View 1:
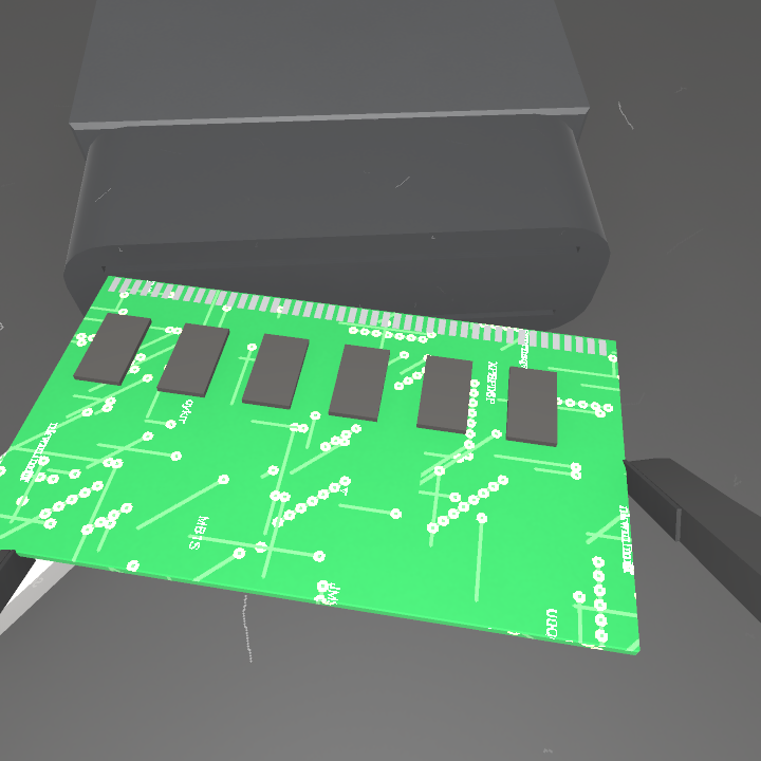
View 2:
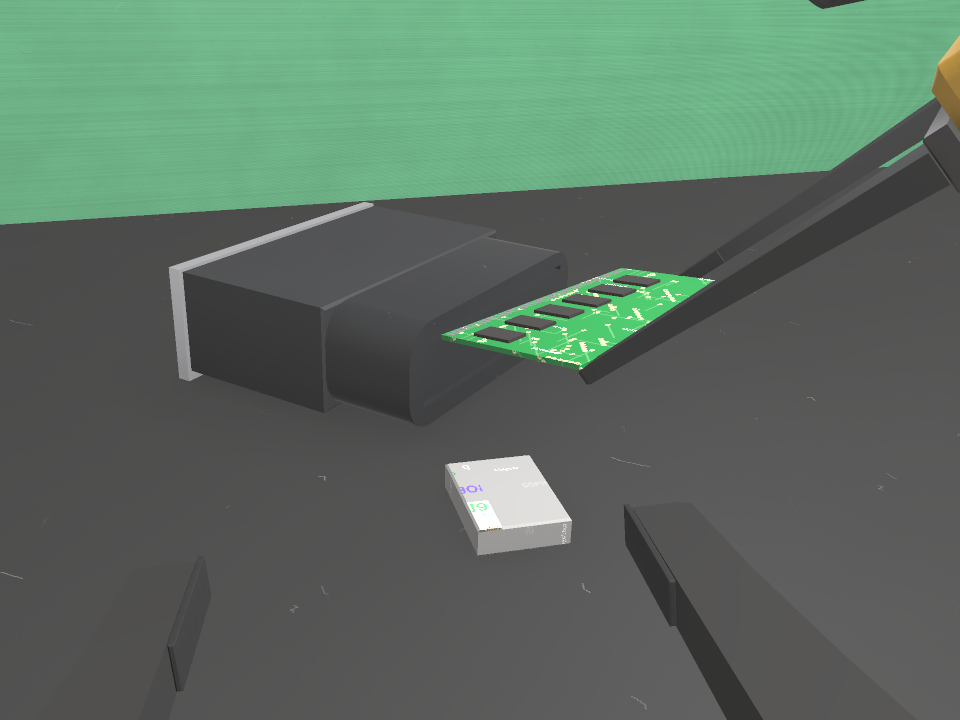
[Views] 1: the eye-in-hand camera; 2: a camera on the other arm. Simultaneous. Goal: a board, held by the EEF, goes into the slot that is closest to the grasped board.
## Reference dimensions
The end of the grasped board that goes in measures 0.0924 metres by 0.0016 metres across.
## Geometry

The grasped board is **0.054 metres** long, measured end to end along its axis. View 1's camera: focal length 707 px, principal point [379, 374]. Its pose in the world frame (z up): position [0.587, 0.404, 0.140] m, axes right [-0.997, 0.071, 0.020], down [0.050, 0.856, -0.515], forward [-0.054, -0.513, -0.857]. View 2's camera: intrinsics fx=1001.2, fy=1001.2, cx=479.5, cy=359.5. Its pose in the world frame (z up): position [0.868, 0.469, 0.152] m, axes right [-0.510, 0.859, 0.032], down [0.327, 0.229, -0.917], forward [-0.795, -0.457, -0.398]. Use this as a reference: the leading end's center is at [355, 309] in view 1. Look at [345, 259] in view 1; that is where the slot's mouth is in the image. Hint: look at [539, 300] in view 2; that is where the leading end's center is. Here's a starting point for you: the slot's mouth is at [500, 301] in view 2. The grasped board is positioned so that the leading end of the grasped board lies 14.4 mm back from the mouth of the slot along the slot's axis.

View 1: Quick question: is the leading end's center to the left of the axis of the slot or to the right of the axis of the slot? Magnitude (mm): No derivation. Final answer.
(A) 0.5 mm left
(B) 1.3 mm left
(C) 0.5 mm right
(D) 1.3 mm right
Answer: D

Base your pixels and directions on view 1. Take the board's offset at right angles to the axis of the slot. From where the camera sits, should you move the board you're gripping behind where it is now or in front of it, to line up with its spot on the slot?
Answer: Behind

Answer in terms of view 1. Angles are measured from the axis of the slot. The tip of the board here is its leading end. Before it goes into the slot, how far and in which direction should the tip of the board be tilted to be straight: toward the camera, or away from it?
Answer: 8° toward the camera

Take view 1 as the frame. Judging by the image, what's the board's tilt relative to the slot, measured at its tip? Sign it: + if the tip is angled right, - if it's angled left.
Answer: 13°
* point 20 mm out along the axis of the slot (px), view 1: [350, 345]
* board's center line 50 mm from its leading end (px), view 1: [292, 569]
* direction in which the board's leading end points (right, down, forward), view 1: [0.15, -0.77, 0.62]
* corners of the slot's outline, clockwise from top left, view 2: [428, 338], [558, 266], [557, 270], [428, 344]
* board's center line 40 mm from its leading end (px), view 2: [637, 317]
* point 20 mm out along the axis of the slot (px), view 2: [552, 313]
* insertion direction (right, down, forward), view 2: [-0.86, -0.23, 0.46]
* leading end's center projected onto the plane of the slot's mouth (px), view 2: [502, 292]
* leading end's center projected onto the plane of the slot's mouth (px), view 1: [351, 249]
